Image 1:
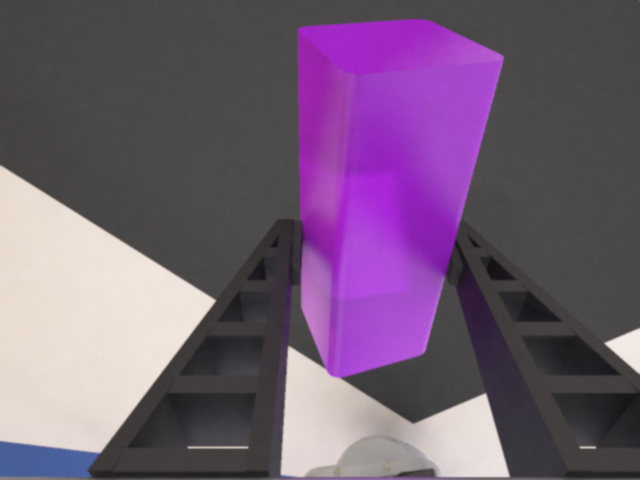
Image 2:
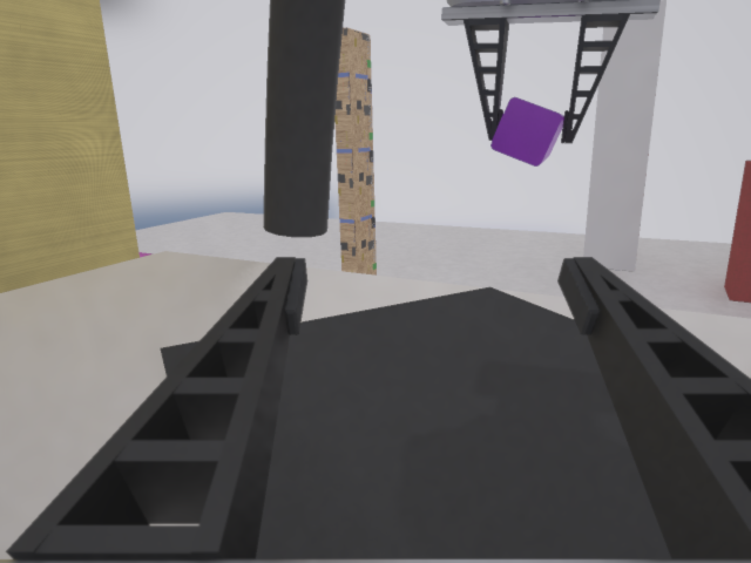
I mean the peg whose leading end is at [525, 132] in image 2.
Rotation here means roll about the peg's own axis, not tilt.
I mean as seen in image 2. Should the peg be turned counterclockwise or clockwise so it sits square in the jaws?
counterclockwise

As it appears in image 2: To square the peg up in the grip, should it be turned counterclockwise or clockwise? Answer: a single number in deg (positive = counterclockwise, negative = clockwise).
+18

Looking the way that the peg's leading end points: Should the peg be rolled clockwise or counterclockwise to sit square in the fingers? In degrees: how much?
clockwise, 18°
